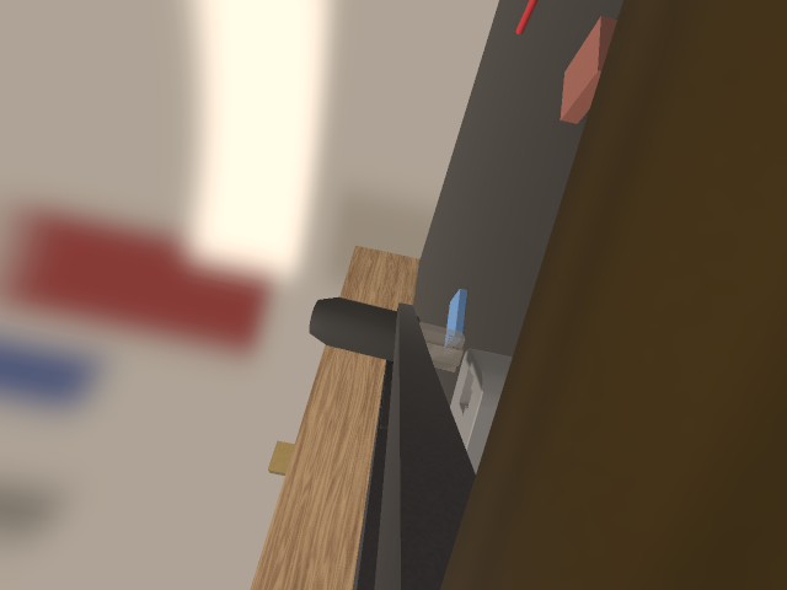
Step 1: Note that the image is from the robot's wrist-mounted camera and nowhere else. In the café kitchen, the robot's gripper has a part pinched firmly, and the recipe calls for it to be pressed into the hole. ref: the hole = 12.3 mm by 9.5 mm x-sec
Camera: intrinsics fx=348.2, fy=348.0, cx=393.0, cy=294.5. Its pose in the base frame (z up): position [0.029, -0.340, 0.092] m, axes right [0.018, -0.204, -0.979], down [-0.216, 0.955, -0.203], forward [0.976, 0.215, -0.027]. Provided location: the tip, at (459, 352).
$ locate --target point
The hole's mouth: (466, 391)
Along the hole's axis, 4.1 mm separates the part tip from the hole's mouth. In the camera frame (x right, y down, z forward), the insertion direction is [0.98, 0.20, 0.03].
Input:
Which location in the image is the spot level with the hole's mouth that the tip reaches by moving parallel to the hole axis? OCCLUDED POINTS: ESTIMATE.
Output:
(471, 354)
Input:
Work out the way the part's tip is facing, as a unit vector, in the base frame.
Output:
[-0.03, 0.03, -1.00]
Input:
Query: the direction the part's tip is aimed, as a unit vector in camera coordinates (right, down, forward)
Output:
[0.97, 0.24, 0.00]
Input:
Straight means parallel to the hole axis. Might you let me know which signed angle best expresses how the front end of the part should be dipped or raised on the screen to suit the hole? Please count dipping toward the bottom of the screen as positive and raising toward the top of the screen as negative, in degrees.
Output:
-2°
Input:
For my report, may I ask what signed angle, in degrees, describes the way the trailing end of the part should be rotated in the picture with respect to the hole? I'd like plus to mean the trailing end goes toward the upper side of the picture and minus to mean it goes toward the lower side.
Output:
-2°
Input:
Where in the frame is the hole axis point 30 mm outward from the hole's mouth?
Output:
(372, 372)
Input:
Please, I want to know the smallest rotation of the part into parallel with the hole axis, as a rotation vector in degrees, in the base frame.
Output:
[-2, -2, 0]
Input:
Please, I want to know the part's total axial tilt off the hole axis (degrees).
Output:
3°
